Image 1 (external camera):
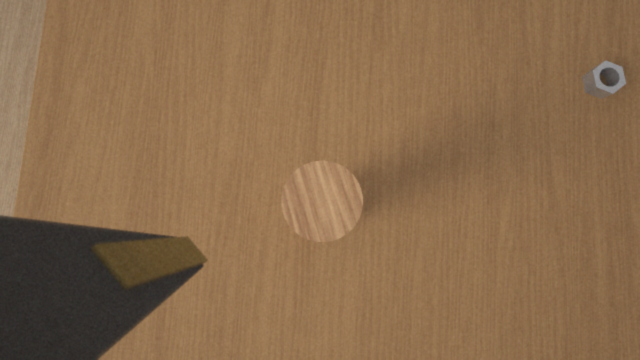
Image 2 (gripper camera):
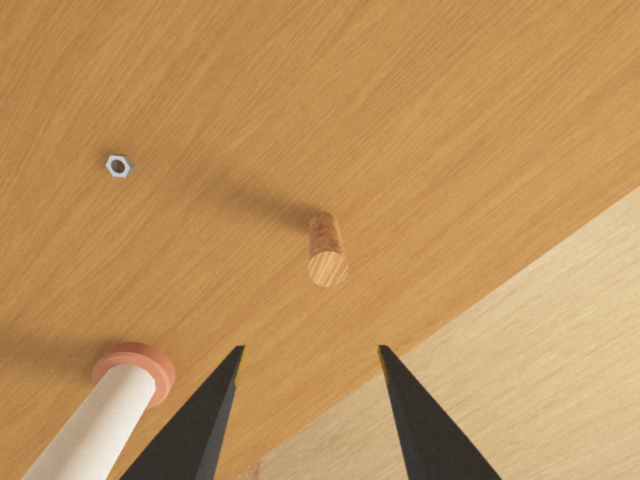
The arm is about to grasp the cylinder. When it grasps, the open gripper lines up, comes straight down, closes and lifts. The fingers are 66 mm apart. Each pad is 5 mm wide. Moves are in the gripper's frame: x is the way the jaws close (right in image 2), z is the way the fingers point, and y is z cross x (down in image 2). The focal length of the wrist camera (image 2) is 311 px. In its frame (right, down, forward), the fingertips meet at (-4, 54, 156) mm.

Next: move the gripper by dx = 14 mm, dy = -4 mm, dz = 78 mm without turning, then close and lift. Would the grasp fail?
Yes.

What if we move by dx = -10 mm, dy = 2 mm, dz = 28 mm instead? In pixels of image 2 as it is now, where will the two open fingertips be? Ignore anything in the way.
(238, 318) and (350, 318)

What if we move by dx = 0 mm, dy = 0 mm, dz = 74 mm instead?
(266, 277) and (357, 278)

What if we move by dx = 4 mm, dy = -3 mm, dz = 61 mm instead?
(269, 282) and (366, 282)

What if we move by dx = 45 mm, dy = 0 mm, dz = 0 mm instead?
(335, 348) and (465, 347)

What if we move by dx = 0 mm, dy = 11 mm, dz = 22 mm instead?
(255, 337) and (368, 337)

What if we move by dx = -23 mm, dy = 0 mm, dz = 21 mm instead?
(212, 322) and (330, 322)

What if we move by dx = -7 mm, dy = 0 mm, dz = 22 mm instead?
(240, 321) and (357, 321)

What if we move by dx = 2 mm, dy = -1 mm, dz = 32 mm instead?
(260, 308) and (371, 309)
